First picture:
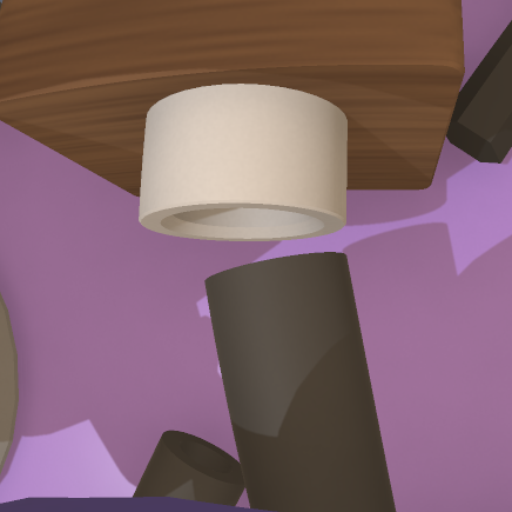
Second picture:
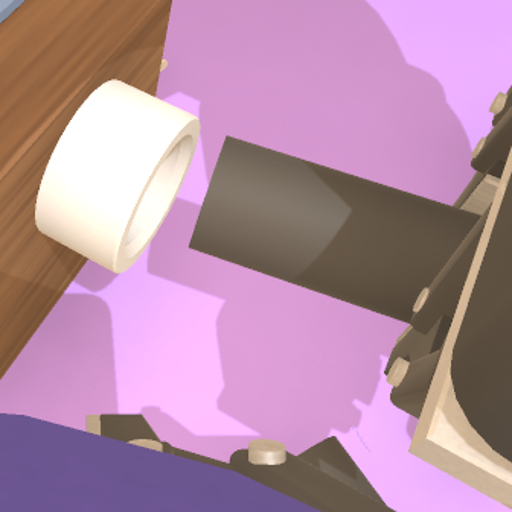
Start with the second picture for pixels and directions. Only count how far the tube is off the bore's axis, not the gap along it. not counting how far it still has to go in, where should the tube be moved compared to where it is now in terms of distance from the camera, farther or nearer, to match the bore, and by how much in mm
nearer, 3 mm

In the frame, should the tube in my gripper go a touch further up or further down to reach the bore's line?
down

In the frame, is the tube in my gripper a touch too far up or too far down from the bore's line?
up

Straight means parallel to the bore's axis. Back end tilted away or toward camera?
away

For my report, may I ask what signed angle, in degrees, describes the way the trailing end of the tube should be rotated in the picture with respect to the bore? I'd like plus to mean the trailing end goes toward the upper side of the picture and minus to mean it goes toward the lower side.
-8°

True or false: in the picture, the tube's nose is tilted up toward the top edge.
False

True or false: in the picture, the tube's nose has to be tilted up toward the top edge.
True
